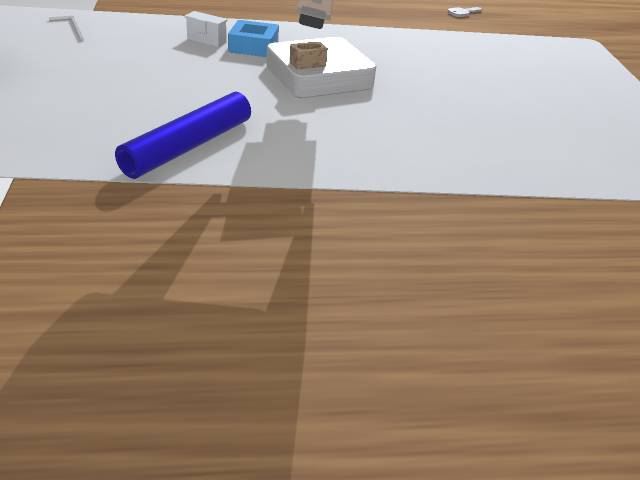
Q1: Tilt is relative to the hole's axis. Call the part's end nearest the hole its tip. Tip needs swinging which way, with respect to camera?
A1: Away from the camera.
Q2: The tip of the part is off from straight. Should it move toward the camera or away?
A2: away
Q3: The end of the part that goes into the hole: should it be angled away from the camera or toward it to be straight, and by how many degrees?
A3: Away from the camera, 7°
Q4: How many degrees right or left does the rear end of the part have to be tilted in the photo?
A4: 10° left.
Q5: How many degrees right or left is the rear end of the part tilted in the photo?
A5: 10° right.
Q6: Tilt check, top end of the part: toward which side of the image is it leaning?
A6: Right
